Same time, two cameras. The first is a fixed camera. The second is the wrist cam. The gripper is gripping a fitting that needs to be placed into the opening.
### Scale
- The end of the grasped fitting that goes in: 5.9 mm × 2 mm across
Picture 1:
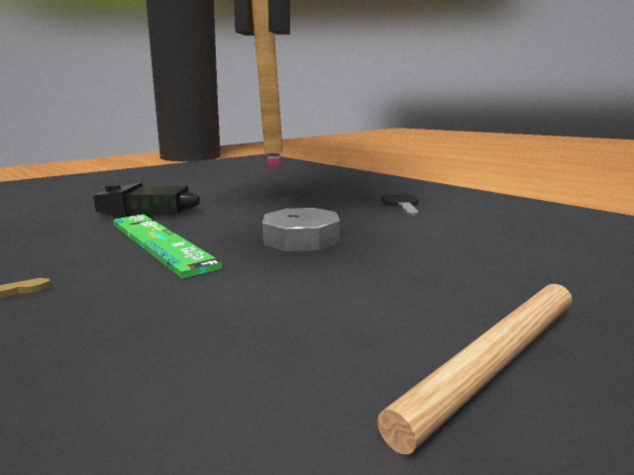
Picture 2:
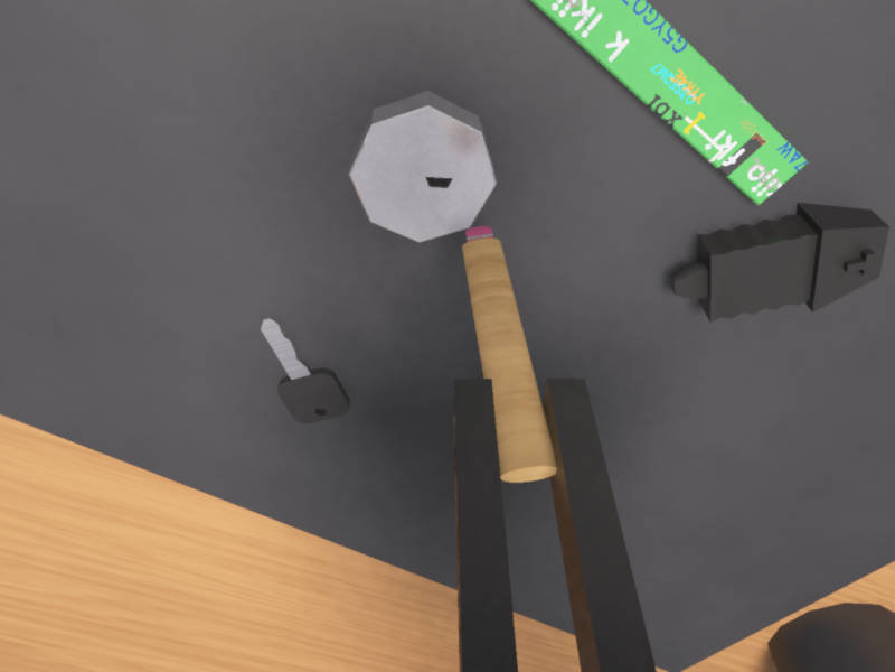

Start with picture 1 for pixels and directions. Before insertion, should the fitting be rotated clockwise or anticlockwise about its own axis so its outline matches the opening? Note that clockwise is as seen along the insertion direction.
Clockwise
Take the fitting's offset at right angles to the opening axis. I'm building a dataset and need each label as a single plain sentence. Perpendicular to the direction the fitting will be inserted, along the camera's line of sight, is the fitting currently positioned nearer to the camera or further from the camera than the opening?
It is positioned further from the camera.
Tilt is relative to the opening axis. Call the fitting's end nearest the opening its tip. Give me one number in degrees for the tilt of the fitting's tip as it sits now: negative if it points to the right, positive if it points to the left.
-2.1°
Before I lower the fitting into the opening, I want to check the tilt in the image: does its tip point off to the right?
Yes
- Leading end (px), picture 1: [274, 168]
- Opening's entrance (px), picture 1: [293, 216]
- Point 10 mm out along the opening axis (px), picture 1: [292, 195]
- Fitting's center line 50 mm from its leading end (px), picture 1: [265, 51]
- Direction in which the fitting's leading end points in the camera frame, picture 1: [0.05, 0.95, 0.30]
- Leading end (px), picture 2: [478, 229]
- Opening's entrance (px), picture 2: [438, 182]
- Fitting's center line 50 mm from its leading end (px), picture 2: [508, 374]
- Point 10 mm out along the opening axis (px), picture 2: [439, 201]
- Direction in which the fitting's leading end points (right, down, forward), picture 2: [-0.07, -0.62, 0.78]
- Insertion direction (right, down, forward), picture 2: [-0.03, -0.62, 0.78]
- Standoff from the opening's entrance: 22.0 mm
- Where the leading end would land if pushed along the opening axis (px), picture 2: [472, 185]
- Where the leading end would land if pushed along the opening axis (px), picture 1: [276, 214]
